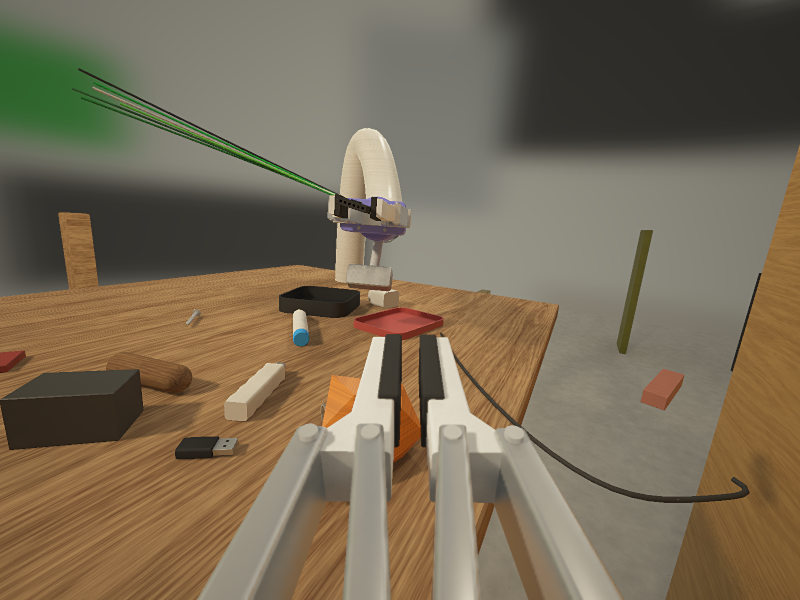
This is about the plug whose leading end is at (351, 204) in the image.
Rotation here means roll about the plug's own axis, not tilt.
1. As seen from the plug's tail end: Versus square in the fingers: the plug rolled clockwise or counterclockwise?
counterclockwise
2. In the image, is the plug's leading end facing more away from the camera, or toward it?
toward
